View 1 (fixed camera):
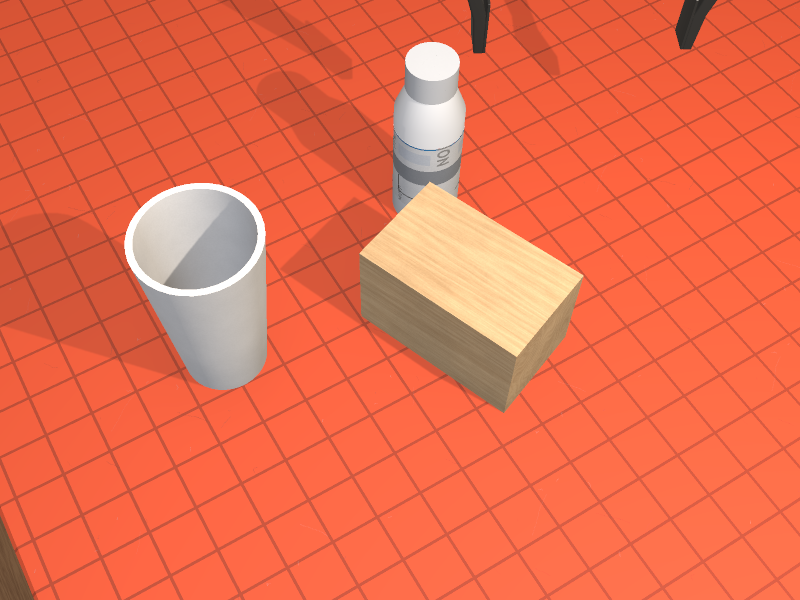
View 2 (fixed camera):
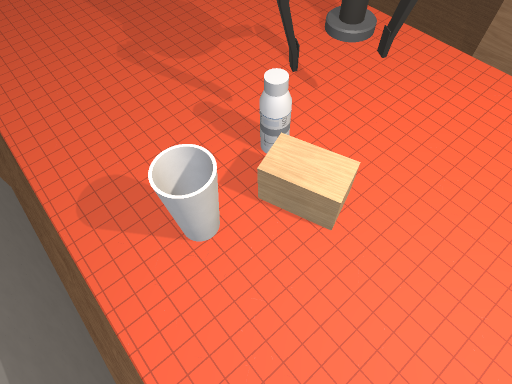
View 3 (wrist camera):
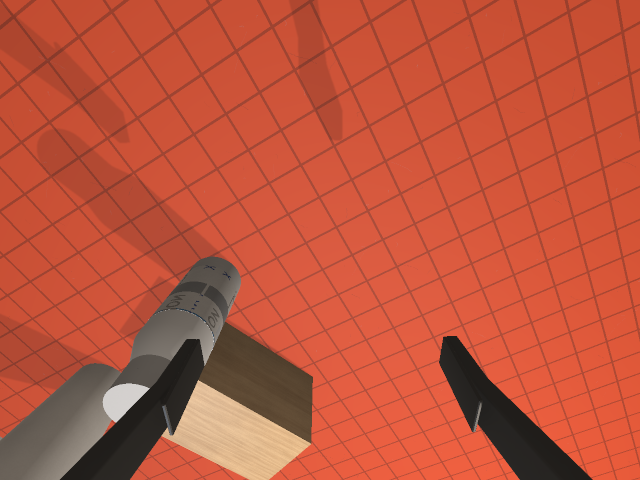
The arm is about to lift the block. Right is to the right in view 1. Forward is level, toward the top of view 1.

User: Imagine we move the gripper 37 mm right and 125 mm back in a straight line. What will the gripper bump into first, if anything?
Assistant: Nothing
